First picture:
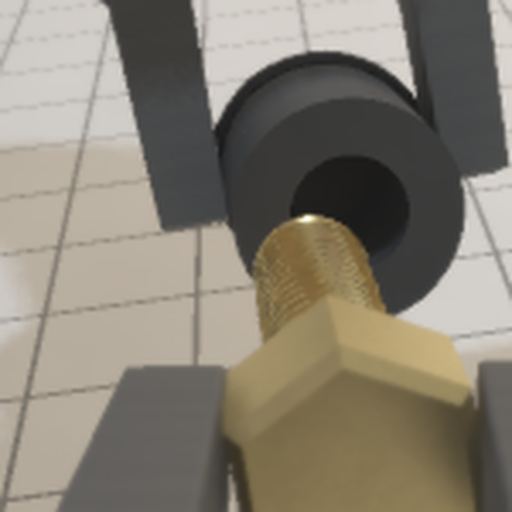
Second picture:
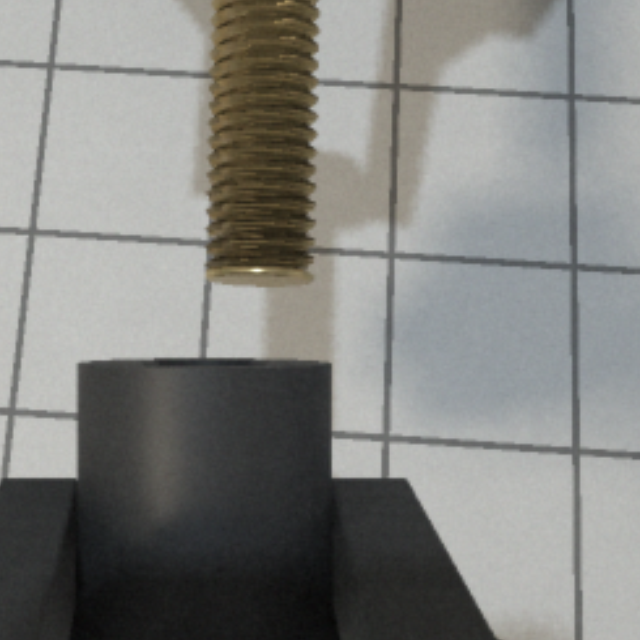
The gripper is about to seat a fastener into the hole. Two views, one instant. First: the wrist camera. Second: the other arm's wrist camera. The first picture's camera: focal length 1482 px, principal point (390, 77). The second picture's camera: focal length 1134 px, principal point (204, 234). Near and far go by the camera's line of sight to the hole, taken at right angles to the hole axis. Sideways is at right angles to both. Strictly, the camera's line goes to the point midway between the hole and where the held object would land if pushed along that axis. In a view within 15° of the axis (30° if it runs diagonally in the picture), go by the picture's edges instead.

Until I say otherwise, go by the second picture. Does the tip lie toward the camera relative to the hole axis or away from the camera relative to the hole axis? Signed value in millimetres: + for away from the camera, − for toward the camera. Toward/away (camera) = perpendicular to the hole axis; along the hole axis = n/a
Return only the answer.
2.8

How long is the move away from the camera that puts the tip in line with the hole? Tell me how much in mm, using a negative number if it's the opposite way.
-2.8

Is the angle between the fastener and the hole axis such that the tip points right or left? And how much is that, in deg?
left, 1.6 deg

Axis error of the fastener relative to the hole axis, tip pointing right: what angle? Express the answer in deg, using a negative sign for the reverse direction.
-1.6

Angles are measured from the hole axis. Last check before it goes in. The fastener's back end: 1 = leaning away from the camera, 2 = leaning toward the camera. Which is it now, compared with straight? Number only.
1

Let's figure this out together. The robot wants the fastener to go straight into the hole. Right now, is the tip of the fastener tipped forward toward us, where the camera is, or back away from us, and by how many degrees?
Forward toward us, 4.5 degrees.

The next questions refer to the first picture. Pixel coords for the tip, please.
(309, 268)

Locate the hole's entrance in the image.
(350, 213)

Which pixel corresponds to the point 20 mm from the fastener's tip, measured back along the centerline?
(328, 346)

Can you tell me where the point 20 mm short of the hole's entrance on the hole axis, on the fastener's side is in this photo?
(376, 263)

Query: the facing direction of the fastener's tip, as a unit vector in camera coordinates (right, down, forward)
[-0.14, -0.23, 0.96]

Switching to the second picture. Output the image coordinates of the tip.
(259, 281)

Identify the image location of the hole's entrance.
(204, 362)

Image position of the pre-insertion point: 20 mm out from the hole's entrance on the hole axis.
(204, 168)

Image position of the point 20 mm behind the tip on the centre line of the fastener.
(263, 96)

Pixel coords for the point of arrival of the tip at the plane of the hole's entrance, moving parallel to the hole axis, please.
(259, 361)

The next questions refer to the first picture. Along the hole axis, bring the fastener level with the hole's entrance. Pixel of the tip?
(302, 246)

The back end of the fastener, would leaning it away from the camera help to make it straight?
No

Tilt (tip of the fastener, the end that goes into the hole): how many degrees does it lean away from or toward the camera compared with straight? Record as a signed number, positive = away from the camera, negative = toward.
-3.9°
